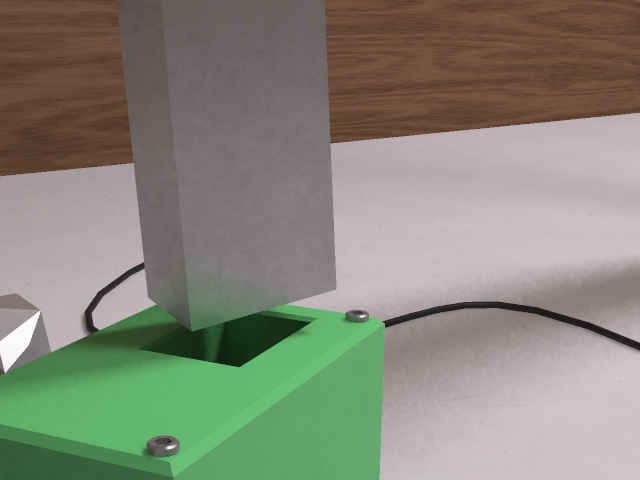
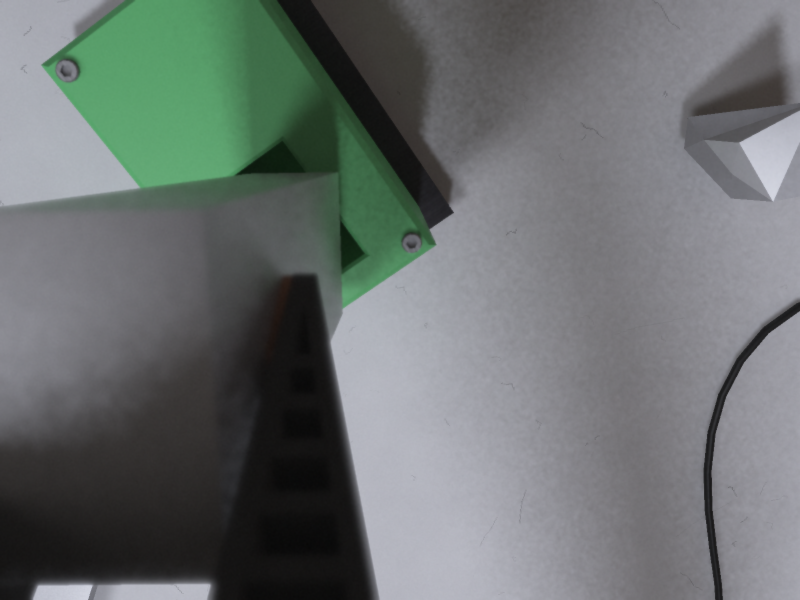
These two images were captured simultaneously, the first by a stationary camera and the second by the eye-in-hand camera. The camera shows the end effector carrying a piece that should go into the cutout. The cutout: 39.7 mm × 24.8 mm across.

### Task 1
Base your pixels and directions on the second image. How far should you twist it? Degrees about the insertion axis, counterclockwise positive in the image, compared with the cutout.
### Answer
+34
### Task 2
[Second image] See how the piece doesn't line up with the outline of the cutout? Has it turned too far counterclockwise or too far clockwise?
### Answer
clockwise
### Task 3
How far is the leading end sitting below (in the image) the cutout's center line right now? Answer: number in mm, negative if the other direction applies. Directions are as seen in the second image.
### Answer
4
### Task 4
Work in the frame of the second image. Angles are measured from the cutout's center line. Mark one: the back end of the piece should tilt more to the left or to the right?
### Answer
right
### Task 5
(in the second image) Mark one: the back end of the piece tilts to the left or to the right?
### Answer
left
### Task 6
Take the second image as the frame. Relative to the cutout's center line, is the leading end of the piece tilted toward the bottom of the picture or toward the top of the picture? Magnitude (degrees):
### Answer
Down, 7°
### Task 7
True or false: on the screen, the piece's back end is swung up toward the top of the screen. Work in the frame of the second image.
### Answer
True
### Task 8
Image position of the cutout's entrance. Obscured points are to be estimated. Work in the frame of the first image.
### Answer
(231, 332)
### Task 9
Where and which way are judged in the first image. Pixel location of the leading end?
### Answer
(242, 293)
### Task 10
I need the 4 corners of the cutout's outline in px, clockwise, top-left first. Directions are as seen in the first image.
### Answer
(142, 348), (227, 305), (312, 318), (237, 365)
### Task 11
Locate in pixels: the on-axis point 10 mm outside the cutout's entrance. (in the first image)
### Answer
(232, 293)
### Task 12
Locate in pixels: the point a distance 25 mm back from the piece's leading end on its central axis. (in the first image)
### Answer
(235, 196)
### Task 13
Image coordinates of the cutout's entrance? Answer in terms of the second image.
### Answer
(289, 223)
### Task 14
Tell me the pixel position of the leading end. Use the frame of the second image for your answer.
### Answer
(296, 244)
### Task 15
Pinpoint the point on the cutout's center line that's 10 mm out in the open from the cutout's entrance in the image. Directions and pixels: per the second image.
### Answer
(287, 231)
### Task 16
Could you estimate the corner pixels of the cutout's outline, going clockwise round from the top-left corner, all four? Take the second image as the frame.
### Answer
(210, 192), (282, 140), (365, 254), (296, 301)
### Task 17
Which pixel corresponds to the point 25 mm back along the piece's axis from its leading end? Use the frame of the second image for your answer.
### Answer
(281, 256)
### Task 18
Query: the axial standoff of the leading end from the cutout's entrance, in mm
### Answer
9 mm
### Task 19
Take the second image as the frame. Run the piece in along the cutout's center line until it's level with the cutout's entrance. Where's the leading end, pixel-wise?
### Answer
(298, 237)
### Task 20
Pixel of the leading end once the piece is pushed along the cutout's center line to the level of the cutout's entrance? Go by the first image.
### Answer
(242, 327)
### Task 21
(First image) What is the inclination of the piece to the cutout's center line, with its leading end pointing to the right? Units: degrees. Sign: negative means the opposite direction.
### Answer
4
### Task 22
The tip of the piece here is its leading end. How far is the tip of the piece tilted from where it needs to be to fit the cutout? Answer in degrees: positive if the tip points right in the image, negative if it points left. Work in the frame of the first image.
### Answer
+4°
